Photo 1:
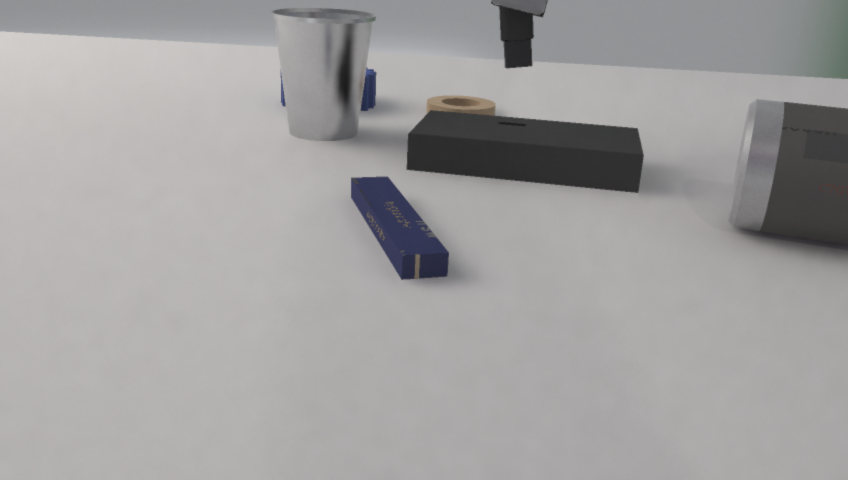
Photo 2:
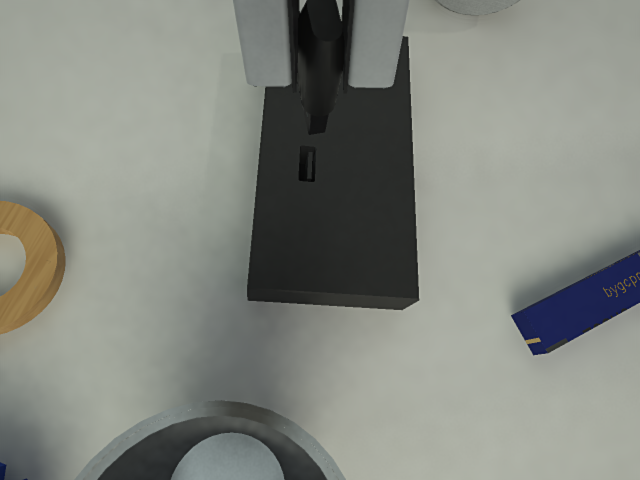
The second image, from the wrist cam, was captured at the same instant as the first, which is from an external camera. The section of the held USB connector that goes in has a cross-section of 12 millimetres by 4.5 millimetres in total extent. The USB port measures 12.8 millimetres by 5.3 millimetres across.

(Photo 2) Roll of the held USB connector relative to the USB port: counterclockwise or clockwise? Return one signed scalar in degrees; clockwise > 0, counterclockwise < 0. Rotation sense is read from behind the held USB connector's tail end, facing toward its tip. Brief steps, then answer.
Across its tip, its midline runs from (304, 114) to (320, 111)
Matched to the USB port, that would run from (303, 112) to (320, 113)
So it's rolled about 15° counterclockwise
So: -15
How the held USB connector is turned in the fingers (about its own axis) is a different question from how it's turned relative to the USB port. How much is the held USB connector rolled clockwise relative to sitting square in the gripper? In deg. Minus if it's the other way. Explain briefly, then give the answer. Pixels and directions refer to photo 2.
Across its tip, its midline runs from (304, 114) to (320, 111)
Square in the fingers, that would run from (303, 112) to (320, 113)
So it's rolled about 12° counterclockwise
So: -12
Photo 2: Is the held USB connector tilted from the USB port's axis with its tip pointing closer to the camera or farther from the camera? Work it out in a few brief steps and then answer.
If it were straight, the held USB connector would be seen about 36° from end-on
It's seen about 28° from end-on
Its tail end leans 36 - 28 = 8° closer to the camera, so its tip points farther from the camera
So: farther
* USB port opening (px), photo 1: (512, 124)
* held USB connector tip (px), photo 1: (518, 67)
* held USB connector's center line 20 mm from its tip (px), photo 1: (516, 21)
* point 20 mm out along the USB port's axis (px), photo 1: (515, 80)
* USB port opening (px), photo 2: (307, 163)
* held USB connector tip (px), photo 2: (312, 113)
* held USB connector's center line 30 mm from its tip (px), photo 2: (321, 39)
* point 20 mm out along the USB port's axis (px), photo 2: (315, 128)
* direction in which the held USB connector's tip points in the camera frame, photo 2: [-0.08, 0.20, 0.98]
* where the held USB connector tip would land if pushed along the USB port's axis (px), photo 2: (302, 161)
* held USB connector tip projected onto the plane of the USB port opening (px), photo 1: (513, 123)
